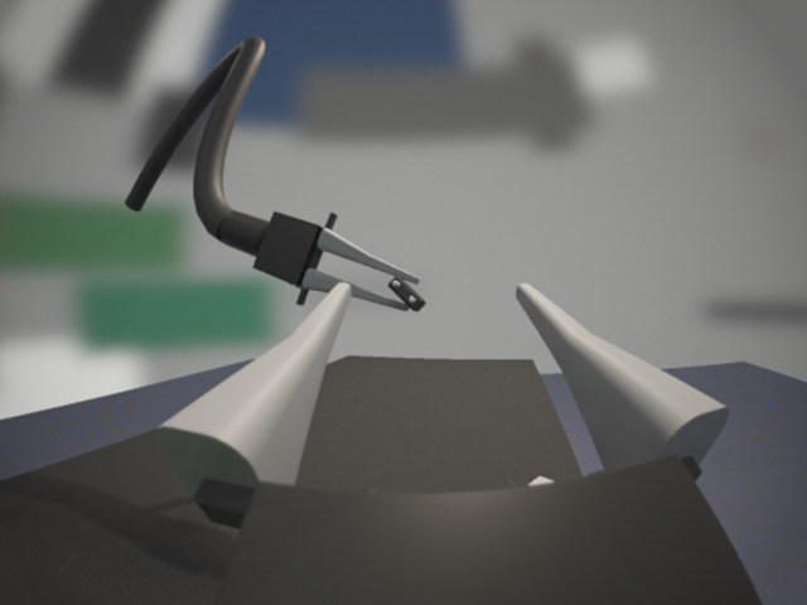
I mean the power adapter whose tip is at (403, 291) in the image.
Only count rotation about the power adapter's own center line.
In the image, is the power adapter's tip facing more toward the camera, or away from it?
toward
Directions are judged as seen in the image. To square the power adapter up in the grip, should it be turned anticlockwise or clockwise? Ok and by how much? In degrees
anticlockwise, 23.3°
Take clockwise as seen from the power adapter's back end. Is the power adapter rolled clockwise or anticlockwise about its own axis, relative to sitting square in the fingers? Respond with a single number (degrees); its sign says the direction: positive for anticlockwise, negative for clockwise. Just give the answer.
23.3
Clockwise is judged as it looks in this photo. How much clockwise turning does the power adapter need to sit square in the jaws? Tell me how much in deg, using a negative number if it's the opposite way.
-23.3
